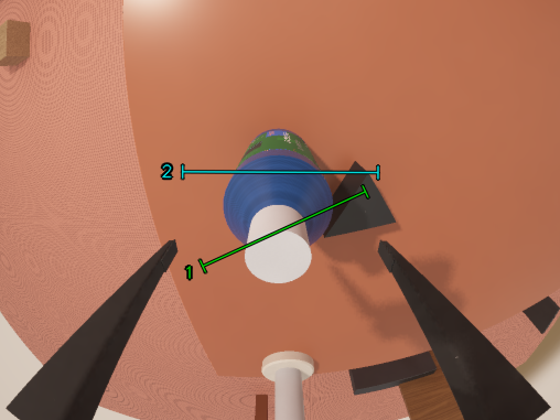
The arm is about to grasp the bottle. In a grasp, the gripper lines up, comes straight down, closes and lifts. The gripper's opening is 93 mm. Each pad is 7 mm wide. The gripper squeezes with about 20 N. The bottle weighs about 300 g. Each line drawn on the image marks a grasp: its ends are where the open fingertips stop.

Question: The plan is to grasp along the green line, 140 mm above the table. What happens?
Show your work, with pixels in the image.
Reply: Open fingertips: (202, 266) and (365, 191)
Way in: clear.
The fingers overlap it by 21 mm from their tips.
Width at the pads: 27 mm
Once gripped, the pads press on it head-on.
Weight: about 300 g
Center of mass: (278, 183), 1 mm horizontally from the middle of where it's gripped
The pads can hold that.
Answer: It's held firmly, and lifts cleanly.
